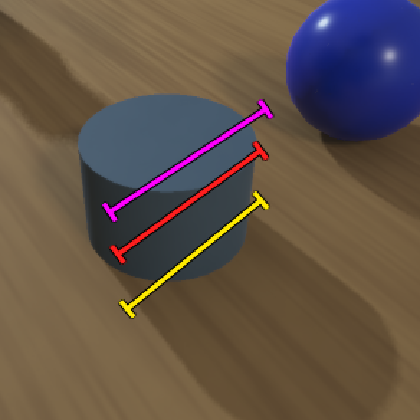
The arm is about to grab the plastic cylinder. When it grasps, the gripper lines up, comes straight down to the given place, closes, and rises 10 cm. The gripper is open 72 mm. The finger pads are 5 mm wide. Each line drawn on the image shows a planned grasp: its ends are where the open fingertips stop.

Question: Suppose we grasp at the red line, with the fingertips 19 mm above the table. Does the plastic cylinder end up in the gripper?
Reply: Yes.
